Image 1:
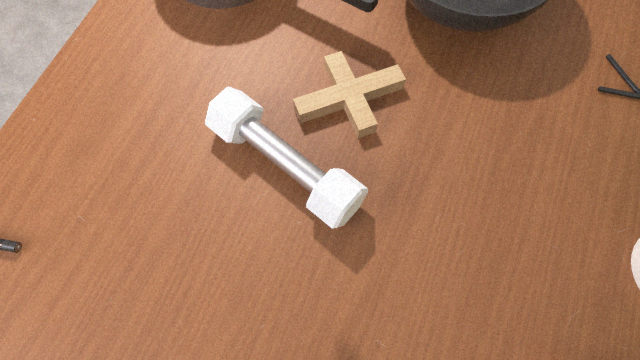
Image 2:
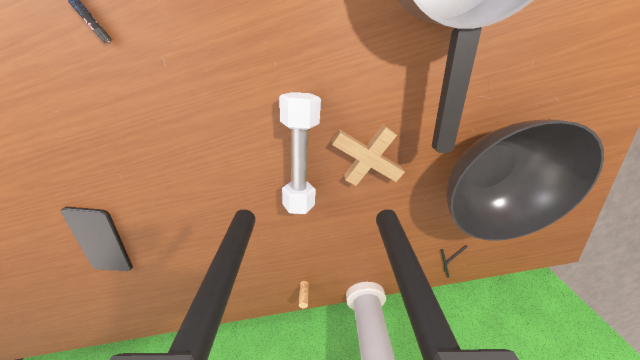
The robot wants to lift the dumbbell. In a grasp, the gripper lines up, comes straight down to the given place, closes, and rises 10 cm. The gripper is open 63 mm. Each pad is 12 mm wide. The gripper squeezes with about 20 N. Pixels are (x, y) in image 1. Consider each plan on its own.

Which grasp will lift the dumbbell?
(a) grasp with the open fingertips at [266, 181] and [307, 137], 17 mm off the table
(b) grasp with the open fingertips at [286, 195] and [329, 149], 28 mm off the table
(a)

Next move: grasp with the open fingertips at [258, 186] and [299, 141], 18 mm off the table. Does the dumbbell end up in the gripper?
Yes

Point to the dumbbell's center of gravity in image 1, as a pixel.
[283, 155]

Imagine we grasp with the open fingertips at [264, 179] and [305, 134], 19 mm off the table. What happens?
It's held firmly, and lifts cleanly.

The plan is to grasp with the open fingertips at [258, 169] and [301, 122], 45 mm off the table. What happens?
The fingers miss it, and close on air.

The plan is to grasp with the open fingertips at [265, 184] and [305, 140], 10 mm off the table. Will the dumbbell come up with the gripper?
Yes
